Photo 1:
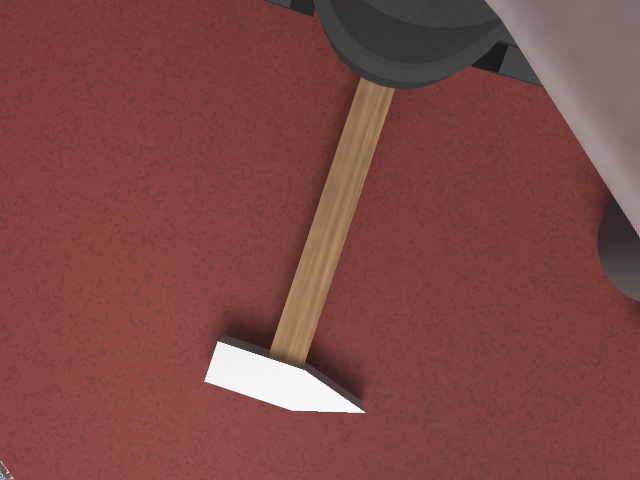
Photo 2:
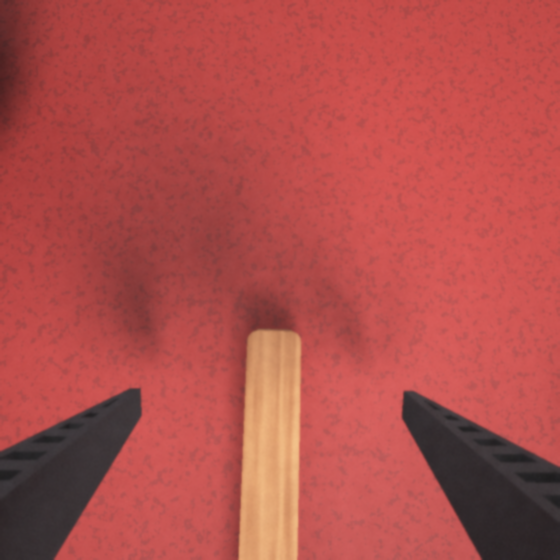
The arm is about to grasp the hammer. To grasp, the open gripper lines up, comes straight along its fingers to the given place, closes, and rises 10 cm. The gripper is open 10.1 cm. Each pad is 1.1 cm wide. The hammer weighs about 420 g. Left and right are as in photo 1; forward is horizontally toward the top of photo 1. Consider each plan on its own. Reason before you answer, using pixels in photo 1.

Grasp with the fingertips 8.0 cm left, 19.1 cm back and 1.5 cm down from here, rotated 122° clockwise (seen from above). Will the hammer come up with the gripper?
Open fingertips: (203, 397) and (326, 291)
Their height above the table: 0.9 cm
Way in: a finger hits the hammer at (318, 282).
Answer: No.

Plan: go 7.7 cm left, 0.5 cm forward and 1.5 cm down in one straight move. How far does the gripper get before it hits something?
Path of the gripper's tip: (394, 32) to (270, 33)
Height above the table: 2.5 cm to 0.9 cm
After 4.2 cm, a finger hits the hammer at (408, 48).
Answer: About 4.2 cm

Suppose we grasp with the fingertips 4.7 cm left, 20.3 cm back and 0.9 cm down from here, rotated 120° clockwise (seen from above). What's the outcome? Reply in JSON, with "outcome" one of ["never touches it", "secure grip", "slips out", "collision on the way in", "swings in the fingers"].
Open fingertips: (257, 421) and (378, 308)
Their height above the table: 1.5 cm
Way in: clear.
The fingers overlap it by 1.1 cm from their tips.
Width at the pads: 3.2 cm
Once gripped, the pads press on it about 10° from head-on.
Weight: about 420 g
Center of mass: (285, 348)
The pads can hold that.
Answer: {"outcome": "secure grip"}
